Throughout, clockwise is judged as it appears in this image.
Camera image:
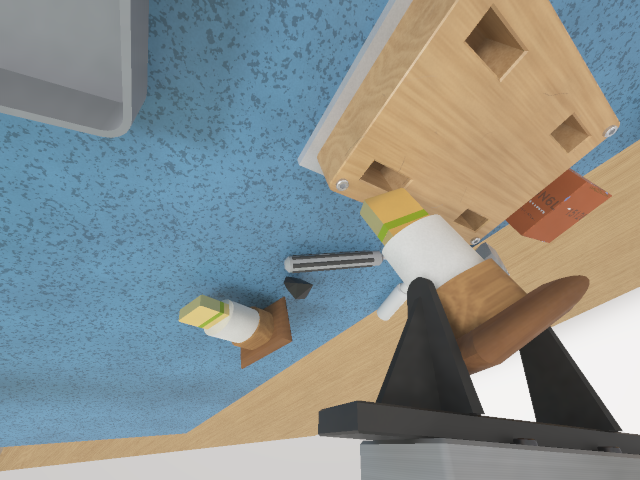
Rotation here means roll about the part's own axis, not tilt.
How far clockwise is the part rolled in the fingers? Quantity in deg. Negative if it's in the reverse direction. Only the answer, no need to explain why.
-18.5
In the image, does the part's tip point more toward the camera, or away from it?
Away
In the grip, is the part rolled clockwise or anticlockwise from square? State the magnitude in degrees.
18.5 degrees anticlockwise
